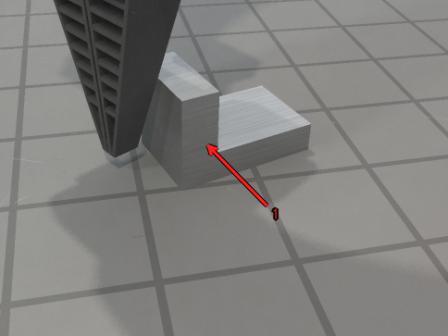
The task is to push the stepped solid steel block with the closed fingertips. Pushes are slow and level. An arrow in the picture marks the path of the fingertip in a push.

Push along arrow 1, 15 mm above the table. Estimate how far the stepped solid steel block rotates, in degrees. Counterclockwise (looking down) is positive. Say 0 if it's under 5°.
-18
